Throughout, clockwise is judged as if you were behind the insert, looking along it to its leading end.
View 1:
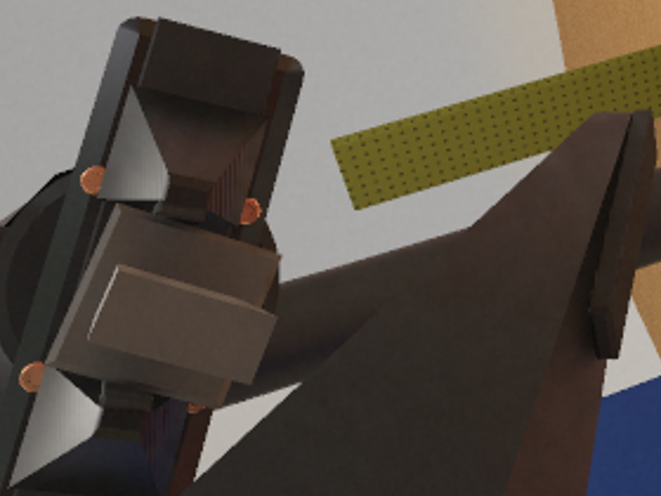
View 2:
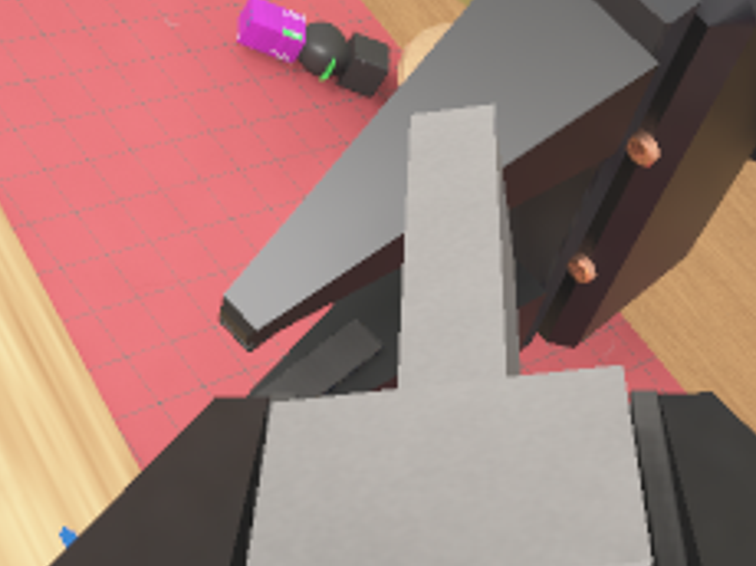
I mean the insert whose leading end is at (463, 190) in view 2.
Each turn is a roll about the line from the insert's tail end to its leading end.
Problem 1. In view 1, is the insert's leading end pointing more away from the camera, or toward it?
Toward

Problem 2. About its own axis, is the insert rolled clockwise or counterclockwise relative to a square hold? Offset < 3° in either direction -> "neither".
Counterclockwise
